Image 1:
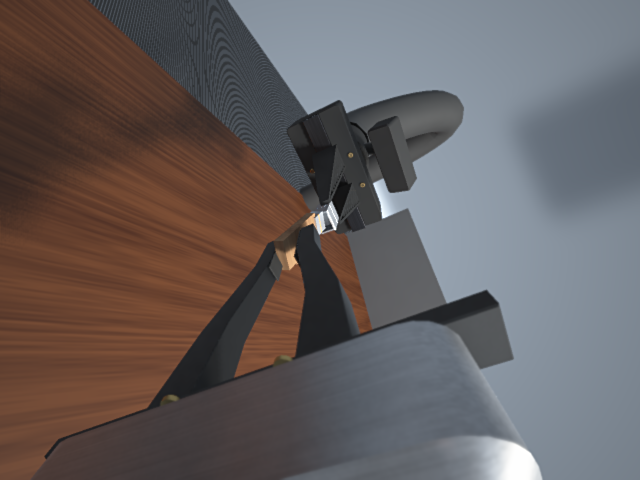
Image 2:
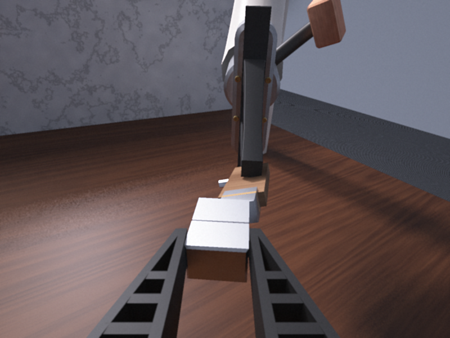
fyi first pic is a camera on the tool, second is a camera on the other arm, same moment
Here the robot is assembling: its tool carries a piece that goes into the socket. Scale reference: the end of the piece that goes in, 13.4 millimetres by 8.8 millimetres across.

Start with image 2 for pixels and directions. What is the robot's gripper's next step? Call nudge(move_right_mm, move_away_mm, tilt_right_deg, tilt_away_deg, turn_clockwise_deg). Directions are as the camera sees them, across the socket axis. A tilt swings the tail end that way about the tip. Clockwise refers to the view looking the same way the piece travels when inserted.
nudge(-4.8, -1.5, -7, -10, -14)
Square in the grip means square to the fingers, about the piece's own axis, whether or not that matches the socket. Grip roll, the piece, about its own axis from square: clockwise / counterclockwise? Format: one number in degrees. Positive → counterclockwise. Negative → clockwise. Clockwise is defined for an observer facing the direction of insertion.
-17
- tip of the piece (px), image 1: (318, 219)
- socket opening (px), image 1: (324, 222)
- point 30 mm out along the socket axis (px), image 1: (317, 241)
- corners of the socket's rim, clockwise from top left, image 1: (314, 216), (326, 212), (333, 228), (322, 232)
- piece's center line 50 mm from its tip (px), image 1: (287, 249)
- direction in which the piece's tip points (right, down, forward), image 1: [0.36, -0.42, 0.83]
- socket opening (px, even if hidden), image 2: (224, 213)
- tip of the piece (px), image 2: (237, 213)
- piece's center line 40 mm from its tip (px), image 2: (249, 180)
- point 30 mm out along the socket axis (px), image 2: (230, 173)
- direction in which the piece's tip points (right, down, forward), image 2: [-0.19, 0.26, -0.95]
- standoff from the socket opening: 2.8 mm
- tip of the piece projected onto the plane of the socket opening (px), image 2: (237, 218)
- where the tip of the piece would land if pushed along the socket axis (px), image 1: (319, 218)
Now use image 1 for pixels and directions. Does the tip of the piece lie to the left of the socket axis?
yes
